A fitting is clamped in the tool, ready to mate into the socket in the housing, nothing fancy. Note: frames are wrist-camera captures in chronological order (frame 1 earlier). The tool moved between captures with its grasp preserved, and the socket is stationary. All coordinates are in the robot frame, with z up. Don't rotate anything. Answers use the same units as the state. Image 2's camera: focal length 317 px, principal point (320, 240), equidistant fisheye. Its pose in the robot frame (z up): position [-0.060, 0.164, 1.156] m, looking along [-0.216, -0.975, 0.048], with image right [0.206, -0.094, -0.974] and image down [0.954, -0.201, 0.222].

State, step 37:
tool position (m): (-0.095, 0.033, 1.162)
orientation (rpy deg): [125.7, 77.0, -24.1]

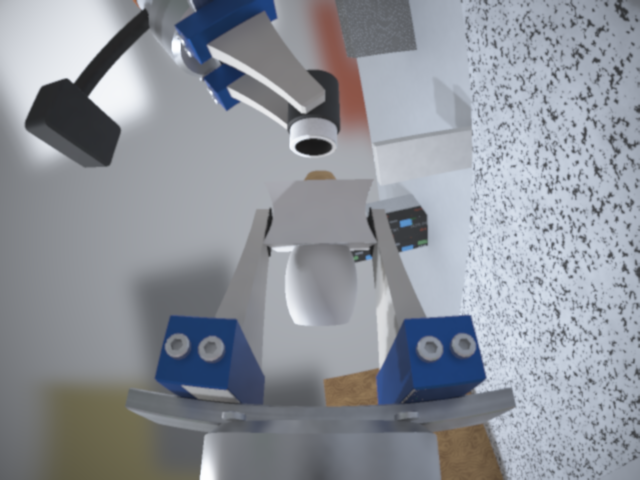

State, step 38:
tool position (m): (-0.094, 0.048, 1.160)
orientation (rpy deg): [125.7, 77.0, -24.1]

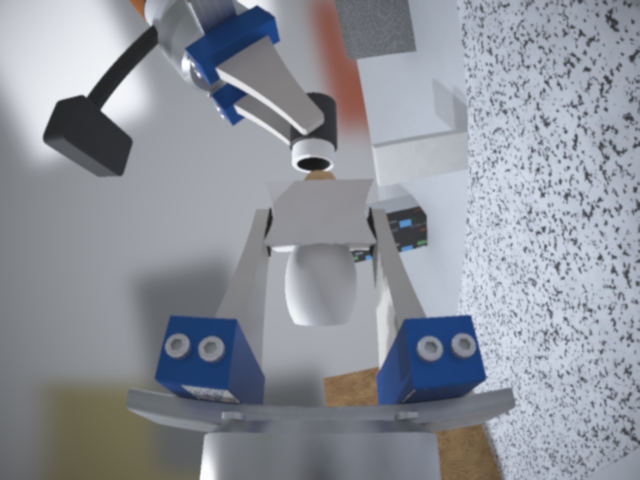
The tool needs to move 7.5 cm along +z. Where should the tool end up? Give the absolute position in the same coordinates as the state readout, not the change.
(-0.094, 0.048, 1.235)
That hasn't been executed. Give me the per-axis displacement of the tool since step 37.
(0.001, 0.015, -0.002)
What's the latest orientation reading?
[125.7, 77.0, -24.1]
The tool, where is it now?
(-0.094, 0.048, 1.160)
